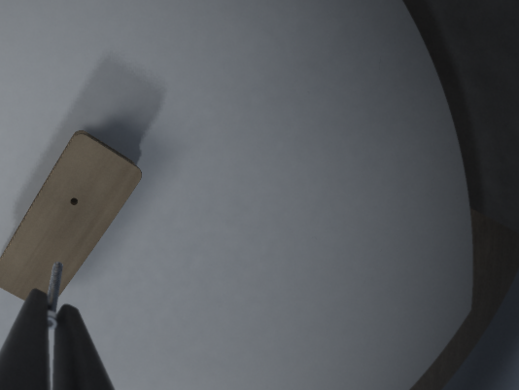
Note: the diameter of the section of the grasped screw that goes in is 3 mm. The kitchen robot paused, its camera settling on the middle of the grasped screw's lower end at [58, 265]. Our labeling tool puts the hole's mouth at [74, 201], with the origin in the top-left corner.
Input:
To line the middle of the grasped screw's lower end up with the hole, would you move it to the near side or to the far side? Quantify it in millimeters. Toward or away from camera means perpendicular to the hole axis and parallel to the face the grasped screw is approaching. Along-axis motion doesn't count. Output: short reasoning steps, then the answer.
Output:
Tip at [58, 265], hole at [74, 201]
Gap along the axis ≈ 73.4 mm
Pushed straight in, it lands at [66, 197]
Its miss has a component of 3.4 px to the near side
Scale that way ≈ 1.87 px/mm
Offset = 3.4 / 1.87 = 1.8 mm
So: Far side, 1.8 mm
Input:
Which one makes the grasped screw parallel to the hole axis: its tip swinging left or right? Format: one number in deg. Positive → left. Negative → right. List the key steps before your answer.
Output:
Tip at [58, 265]
20 mm back along its center line: [51, 306]
If it were straight, that would be at [53, 303]
The difference has a component of 2.3 px left
At about 4.03 px/mm, that's 2.3 / 4.03 = 0.6 mm
Its rear end leans asin(0.6 / 20) = 2° that way, so its tip points right
So: 2
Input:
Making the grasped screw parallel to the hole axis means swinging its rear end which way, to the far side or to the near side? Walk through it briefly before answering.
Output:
If it were straight, the grasped screw would be seen about 28° from end-on
It's seen about 32° from end-on
Its rear end leans 32 - 28 = 4° to the far side, so its tip points to the near side
So: Near side
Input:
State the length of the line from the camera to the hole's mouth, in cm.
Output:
16.8 cm
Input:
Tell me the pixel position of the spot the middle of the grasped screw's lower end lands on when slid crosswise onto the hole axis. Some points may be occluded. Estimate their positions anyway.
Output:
[71, 271]
